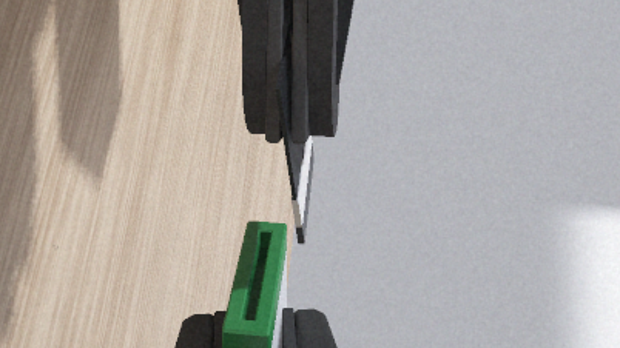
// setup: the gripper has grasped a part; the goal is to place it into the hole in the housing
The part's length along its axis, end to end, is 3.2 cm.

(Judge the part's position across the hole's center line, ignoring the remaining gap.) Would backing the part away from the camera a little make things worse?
Yes

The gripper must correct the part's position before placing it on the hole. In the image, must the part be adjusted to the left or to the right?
To the left

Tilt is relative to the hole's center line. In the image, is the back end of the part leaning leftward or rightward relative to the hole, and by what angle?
Leftward, 7°

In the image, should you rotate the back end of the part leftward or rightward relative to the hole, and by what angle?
Rightward, 7°

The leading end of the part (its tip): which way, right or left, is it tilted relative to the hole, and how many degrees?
Right, 7°

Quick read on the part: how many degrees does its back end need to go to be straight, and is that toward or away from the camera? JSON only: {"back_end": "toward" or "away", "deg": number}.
{"back_end": "away", "deg": 9}
